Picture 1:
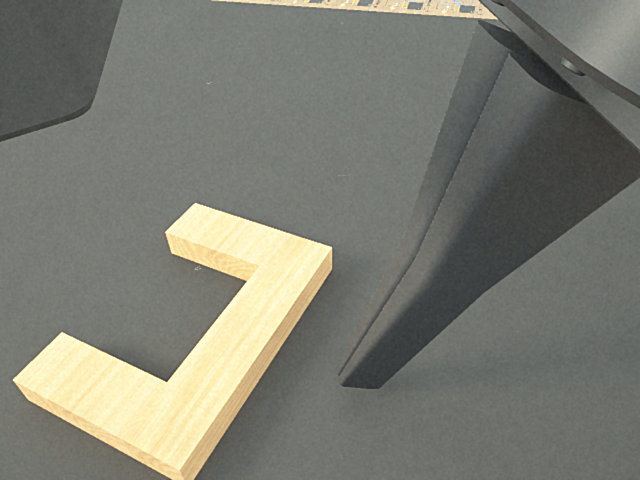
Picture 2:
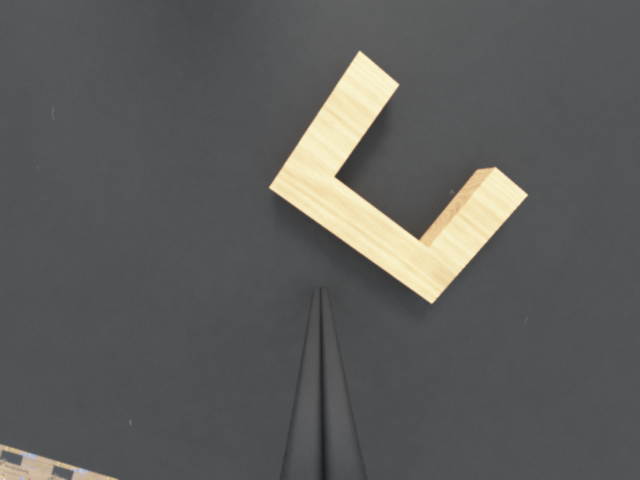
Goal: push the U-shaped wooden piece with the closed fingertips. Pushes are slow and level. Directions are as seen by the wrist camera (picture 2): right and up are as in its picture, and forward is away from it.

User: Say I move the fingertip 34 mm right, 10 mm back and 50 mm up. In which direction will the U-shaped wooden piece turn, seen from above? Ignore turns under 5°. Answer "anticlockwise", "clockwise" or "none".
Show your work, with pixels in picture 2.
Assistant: The push goes from [320, 294] to [387, 200].
In picture 2, it goes mostly up.
The center of mass is at [386, 202].
The push's line passes through the center of mass.
Pushing up, through the center of mass, slides it with almost no turn.
Answer: none
